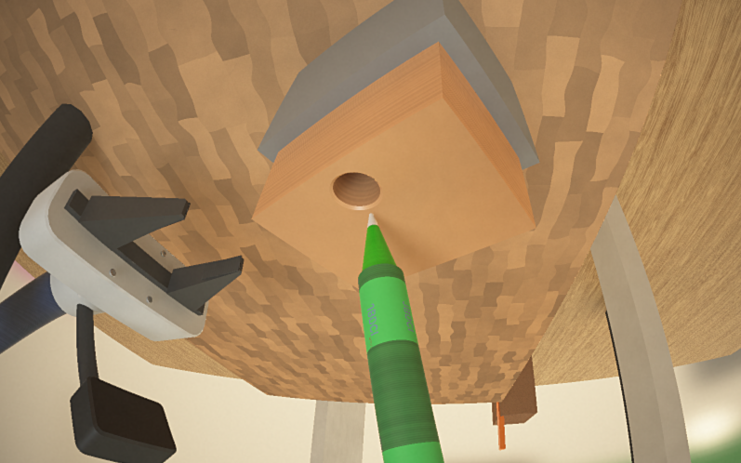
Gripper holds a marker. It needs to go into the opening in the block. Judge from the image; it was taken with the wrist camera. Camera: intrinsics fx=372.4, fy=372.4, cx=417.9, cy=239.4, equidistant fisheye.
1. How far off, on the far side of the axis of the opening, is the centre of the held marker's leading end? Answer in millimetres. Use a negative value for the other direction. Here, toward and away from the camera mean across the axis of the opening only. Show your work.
Leading end at (371, 214), opening at (356, 192)
Gap along the axis ≈ 1.3 mm
Pushed straight in, it lands at (371, 212)
Its miss has a component of 17.4 px away from the camera
Scale that way ≈ 1.79 px/mm
Offset = 17.4 / 1.79 = 9.7 mm
=> 9.7
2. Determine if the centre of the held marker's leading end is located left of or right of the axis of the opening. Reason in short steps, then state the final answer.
Leading end at (371, 214), opening at (356, 192)
Gap along the axis ≈ 1.3 mm
Pushed straight in, it lands at (371, 212)
Its miss has a component of 18.3 px right
Scale that way ≈ 2.65 px/mm
Offset = 18.3 / 2.65 = 6.9 mm
=> right
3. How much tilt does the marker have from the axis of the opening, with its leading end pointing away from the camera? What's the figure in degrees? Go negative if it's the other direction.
6
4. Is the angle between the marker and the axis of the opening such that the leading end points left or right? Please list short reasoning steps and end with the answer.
Leading end at (371, 214)
50 mm back along its center line: (389, 331)
If it were straight, that would be at (357, 337)
The difference has a component of 30.7 px right
At about 3.26 px/mm, that's 30.7 / 3.26 = 9.4 mm
Its back end leans asin(9.4 / 50) = 11° that way, so its leading end points left
=> left
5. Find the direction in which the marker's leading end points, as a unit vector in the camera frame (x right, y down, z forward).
[-0.19, -0.75, 0.64]
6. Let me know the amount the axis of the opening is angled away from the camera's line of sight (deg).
46°
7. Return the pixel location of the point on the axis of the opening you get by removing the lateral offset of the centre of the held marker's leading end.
(355, 194)
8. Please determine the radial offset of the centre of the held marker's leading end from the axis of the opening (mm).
11.9 mm
